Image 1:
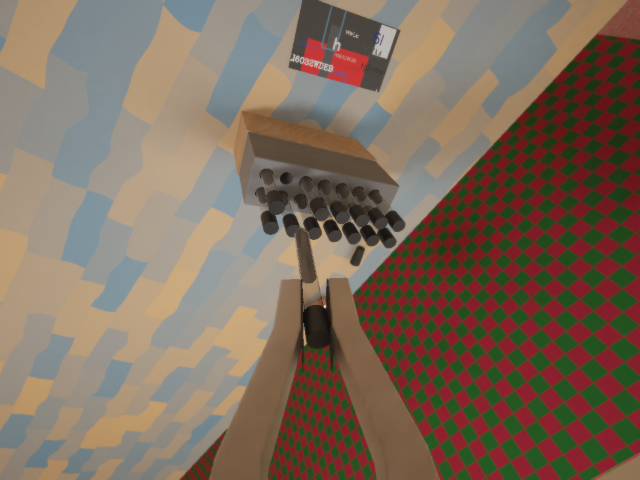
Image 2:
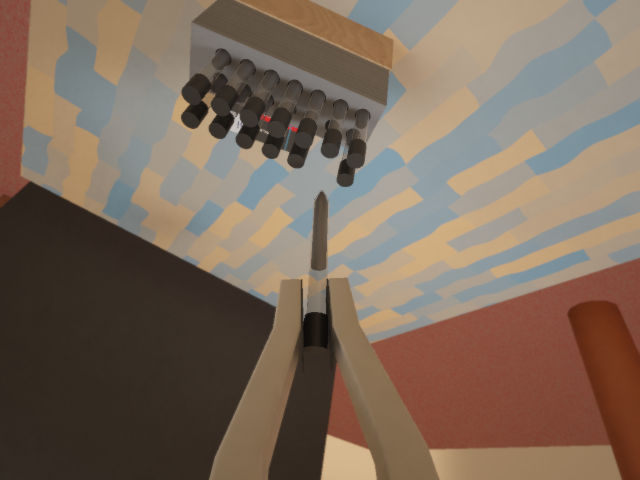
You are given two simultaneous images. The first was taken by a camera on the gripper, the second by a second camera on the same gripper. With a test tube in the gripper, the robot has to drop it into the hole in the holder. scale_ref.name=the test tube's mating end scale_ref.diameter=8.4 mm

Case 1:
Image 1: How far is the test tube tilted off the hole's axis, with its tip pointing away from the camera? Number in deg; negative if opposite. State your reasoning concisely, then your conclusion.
Tip at (300, 228)
50 mm back along its center line: (309, 281)
If it were straight, that would be at (322, 286)
The difference has a component of 8.8 px toward the camera
At about 1.48 px/mm, that's 8.8 / 1.48 = 5.9 mm
Its rear end leans asin(5.9 / 50) = 7° that way, so its tip points away from the camera
So: 7

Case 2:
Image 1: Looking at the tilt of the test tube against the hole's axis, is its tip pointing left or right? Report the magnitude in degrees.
right, 6°
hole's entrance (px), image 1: (286, 178)
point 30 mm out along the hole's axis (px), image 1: (294, 198)
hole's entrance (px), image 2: (332, 126)
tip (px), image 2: (321, 191)
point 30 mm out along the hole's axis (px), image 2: (325, 153)
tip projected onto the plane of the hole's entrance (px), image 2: (337, 126)
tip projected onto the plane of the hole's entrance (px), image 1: (281, 179)

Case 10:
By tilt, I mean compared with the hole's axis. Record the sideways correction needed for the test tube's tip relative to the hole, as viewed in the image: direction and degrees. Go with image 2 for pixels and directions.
Right, 8°

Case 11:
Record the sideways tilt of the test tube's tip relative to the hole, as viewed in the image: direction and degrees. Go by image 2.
Left, 8°
